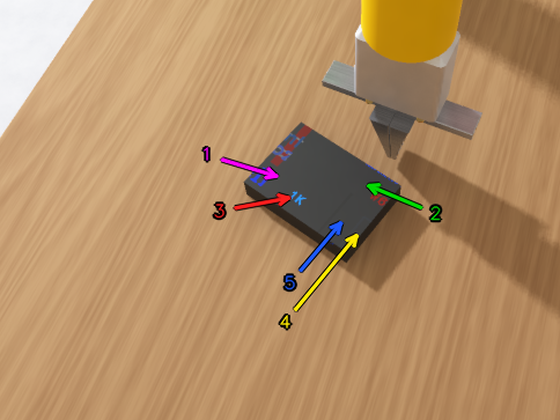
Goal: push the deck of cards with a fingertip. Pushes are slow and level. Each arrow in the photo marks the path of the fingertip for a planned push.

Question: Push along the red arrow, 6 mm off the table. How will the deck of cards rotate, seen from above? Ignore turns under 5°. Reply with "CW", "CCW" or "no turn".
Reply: CW
